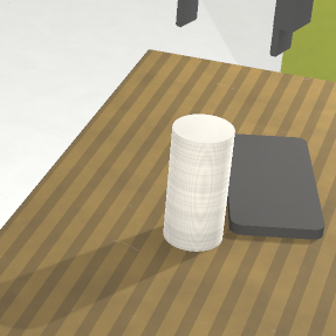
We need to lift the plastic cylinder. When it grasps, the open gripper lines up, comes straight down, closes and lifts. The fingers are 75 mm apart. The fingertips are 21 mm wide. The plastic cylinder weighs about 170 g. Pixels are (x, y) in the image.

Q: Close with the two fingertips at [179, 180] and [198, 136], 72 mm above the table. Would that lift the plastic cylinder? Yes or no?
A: Yes
